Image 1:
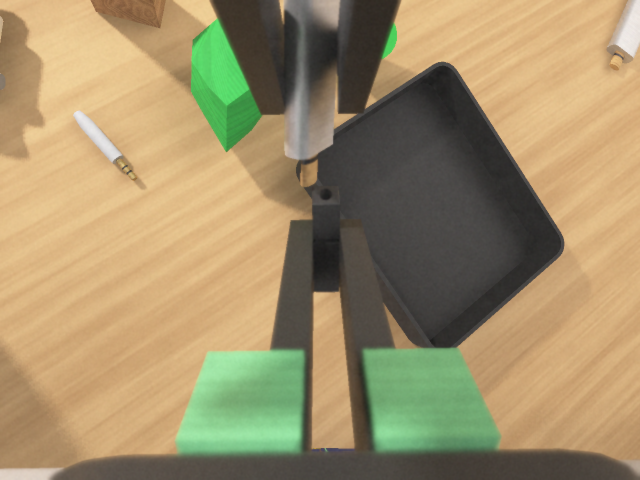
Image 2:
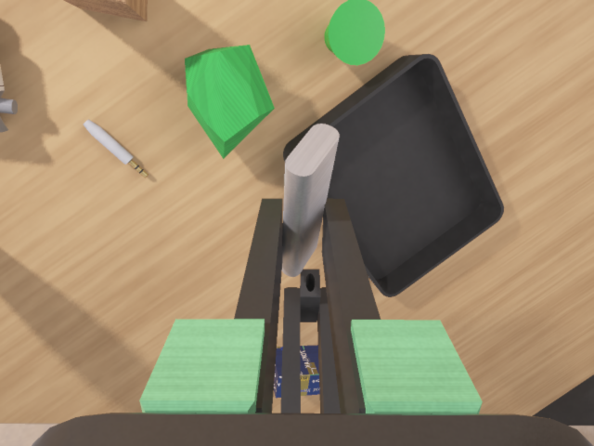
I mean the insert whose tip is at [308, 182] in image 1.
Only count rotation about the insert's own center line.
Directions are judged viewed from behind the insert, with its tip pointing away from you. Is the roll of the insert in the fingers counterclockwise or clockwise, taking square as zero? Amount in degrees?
30° clockwise

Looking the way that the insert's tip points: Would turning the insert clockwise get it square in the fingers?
no

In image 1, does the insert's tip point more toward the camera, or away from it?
away

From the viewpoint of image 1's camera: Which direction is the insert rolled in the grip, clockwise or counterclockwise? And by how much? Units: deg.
30° clockwise

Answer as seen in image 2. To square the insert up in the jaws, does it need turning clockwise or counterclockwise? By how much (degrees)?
30° counterclockwise
